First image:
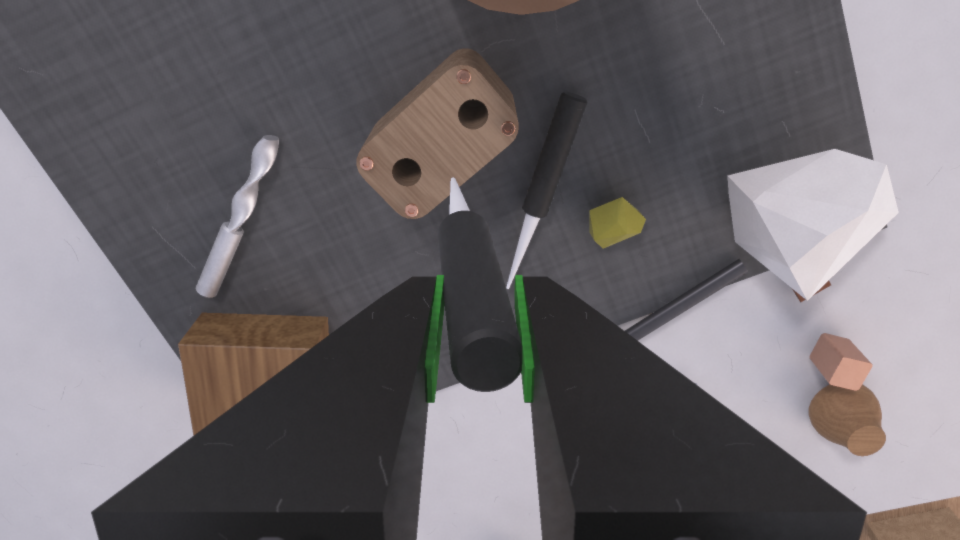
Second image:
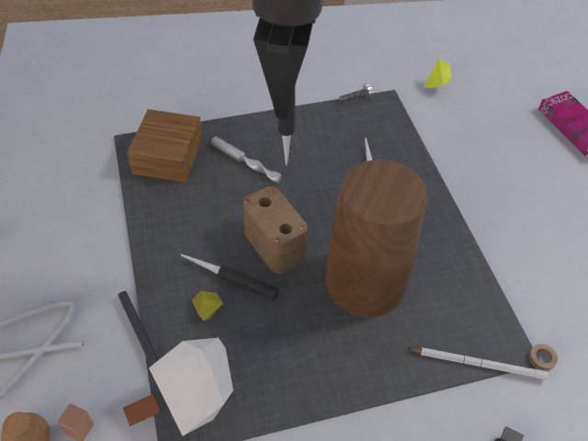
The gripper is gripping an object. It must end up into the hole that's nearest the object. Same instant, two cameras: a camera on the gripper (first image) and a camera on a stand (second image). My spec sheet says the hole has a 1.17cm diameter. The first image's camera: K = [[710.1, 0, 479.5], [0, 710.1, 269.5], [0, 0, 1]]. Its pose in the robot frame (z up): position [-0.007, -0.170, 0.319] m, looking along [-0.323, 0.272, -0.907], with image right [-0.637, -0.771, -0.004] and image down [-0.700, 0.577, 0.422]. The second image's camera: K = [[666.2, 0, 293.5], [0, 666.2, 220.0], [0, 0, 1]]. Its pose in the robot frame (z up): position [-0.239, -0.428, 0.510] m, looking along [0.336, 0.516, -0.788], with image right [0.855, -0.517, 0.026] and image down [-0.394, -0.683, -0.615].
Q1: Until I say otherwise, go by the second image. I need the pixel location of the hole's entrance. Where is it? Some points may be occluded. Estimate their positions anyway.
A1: (285, 228)

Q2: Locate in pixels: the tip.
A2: (286, 164)

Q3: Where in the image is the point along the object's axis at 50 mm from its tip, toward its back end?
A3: (286, 122)

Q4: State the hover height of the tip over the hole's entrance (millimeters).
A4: 77.7 mm

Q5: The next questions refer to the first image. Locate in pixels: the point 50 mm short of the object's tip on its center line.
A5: (466, 248)

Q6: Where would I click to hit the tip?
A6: (453, 180)

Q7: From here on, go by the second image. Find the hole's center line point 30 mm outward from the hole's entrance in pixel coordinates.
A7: (286, 207)

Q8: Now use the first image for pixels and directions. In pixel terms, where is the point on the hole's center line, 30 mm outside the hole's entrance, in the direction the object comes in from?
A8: (472, 133)

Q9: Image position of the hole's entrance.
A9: (473, 114)

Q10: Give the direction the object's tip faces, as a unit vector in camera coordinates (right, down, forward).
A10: [-0.09, -0.42, 0.90]

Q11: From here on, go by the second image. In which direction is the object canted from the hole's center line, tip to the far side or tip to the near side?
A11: Far side

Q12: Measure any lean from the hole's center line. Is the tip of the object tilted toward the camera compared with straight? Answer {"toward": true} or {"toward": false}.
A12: {"toward": false}

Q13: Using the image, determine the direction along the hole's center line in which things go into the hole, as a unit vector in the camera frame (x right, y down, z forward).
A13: [-0.03, 0.61, 0.79]

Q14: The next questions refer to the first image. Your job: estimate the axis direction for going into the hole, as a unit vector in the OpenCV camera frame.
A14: [0.00, -0.42, 0.91]

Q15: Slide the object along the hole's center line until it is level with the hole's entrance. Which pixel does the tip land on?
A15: (460, 118)

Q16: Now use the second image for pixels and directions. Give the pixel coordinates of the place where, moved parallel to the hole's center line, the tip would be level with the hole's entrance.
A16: (285, 224)

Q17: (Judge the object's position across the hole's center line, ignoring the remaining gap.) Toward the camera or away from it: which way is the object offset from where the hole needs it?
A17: Away

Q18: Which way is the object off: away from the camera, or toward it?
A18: away
